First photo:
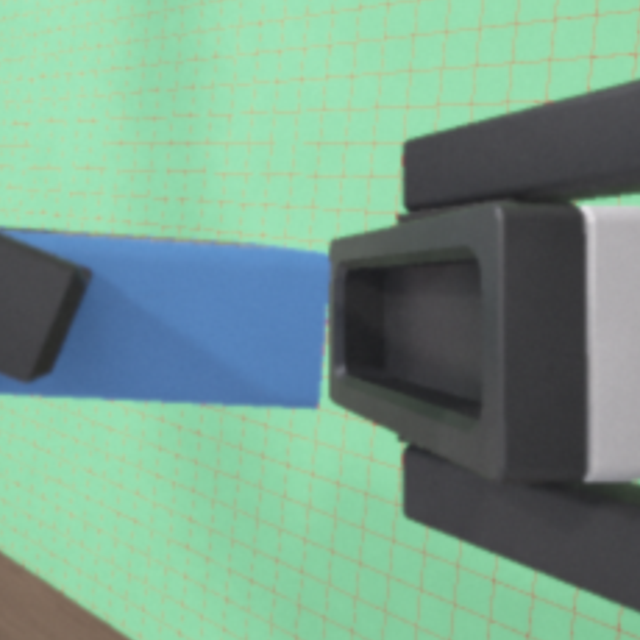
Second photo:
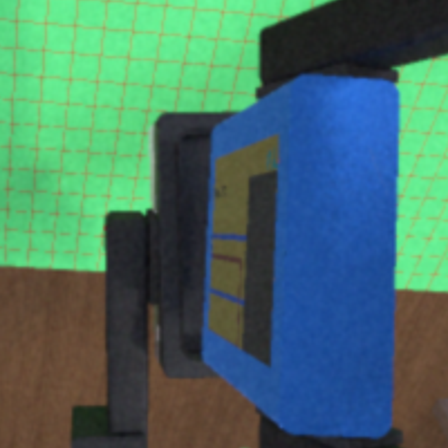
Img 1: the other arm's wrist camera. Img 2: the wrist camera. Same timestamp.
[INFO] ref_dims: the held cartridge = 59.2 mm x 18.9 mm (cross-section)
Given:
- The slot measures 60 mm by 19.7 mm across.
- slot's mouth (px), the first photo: (390, 328)
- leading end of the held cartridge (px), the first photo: (276, 308)
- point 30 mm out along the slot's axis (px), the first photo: (195, 327)
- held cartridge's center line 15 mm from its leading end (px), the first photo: (177, 303)
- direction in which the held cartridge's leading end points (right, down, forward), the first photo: [0.99, 0.06, 0.10]
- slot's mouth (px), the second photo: (218, 243)
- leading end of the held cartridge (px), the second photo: (245, 244)
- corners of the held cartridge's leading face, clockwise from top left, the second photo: (212, 122), (287, 127), (278, 369), (201, 365)
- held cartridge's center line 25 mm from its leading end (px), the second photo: (279, 247)
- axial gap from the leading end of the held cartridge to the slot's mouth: 18 mm
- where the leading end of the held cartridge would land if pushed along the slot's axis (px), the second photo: (229, 242)
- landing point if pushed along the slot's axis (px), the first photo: (390, 309)
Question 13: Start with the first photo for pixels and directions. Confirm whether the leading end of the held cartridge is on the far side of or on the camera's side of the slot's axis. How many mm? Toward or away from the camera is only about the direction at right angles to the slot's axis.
0 mm
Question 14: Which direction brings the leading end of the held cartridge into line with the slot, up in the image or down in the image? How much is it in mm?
3 mm down
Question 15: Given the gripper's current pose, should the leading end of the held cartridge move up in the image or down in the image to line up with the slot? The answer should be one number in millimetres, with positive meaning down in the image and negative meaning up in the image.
+3
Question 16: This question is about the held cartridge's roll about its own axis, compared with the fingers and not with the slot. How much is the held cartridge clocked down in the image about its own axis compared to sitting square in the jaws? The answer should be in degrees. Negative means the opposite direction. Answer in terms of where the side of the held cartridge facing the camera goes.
+2.6
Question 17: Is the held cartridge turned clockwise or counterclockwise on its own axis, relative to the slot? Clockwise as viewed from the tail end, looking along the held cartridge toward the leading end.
clockwise
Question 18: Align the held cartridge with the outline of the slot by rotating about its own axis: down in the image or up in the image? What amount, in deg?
4.5° up
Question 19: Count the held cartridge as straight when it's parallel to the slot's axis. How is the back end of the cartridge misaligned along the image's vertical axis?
Tilted up
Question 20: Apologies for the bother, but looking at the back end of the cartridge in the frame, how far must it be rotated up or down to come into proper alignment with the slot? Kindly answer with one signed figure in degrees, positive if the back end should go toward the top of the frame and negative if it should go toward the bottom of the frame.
-2.8°
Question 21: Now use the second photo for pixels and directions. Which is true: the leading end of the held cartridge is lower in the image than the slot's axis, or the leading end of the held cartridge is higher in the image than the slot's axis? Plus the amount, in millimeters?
0 mm
